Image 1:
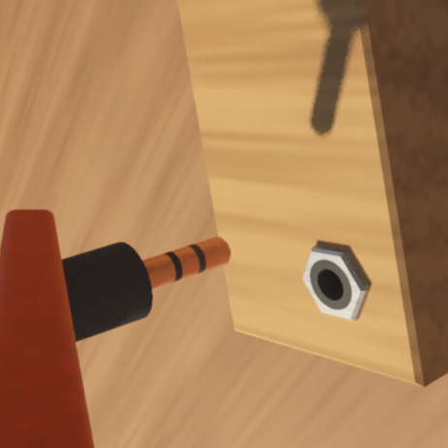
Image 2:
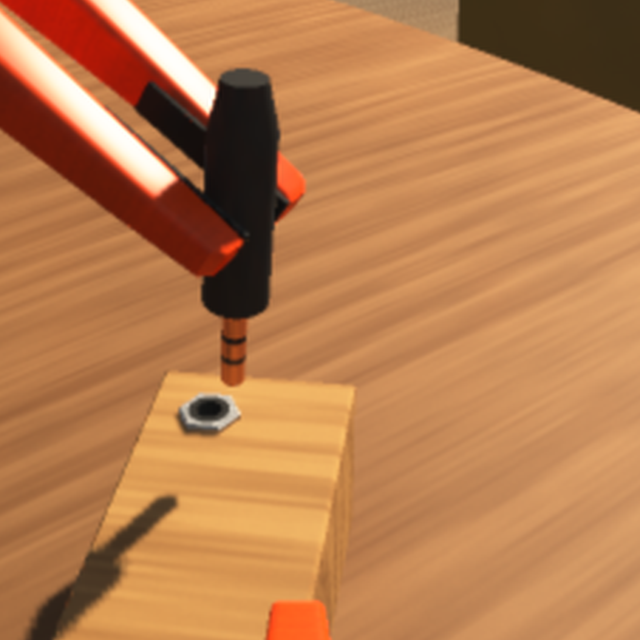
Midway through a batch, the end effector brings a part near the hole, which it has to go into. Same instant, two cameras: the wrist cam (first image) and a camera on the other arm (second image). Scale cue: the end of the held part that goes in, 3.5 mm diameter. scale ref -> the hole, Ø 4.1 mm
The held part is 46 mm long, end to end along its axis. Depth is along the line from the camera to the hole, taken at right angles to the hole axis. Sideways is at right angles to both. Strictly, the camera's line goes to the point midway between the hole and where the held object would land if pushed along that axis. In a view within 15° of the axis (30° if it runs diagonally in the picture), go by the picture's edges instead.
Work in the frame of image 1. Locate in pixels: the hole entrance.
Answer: (330, 284)

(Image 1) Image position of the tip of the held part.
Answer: (224, 249)

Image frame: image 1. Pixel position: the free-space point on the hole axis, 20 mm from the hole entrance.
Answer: (213, 340)

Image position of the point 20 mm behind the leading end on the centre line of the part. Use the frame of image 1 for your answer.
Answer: (86, 294)

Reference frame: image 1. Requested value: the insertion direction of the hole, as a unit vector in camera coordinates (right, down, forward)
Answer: [0.83, -0.20, 0.51]

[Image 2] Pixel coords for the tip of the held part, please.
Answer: (232, 381)

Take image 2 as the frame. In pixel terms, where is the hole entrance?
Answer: (209, 409)

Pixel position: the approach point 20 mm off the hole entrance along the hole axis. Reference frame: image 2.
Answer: (199, 298)

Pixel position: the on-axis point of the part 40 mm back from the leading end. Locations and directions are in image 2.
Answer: (242, 123)

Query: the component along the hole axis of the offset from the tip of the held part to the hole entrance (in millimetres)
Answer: 11.0 mm

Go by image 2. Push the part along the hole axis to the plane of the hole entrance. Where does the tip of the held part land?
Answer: (236, 441)

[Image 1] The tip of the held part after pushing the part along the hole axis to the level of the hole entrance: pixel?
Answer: (286, 223)

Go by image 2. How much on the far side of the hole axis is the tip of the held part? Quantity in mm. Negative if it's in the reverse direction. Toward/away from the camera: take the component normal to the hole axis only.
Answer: -8.4

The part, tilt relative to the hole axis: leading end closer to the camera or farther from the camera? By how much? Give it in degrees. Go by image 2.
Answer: Farther, 3°

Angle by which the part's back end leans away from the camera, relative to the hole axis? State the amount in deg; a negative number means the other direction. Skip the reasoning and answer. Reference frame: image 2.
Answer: -3
